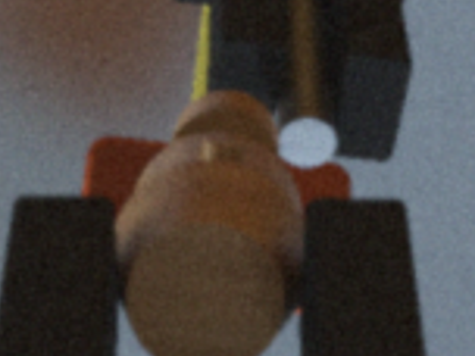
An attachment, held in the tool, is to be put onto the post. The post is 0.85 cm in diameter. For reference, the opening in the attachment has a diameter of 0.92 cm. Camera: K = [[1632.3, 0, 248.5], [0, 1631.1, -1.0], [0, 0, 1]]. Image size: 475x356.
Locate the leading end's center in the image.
(226, 142)

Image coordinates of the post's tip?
(307, 143)

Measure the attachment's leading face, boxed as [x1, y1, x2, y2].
[173, 89, 279, 194]

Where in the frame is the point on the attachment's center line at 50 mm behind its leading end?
(215, 224)

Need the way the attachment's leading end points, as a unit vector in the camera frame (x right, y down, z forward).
[0.01, -0.10, 1.00]

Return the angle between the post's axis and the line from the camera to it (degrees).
35°

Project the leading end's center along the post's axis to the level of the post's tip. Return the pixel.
(226, 123)

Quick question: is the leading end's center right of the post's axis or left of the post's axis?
Left

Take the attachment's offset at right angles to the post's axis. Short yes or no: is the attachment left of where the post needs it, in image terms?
Yes

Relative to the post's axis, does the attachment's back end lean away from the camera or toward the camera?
Toward

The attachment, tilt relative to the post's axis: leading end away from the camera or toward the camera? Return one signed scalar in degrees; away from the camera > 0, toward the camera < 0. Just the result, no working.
24

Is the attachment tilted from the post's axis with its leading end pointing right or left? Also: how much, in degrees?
0°

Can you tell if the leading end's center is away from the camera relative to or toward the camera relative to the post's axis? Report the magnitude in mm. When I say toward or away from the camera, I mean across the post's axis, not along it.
Toward, 4.0 mm

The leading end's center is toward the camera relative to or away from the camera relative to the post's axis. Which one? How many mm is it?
Toward, 4.0 mm
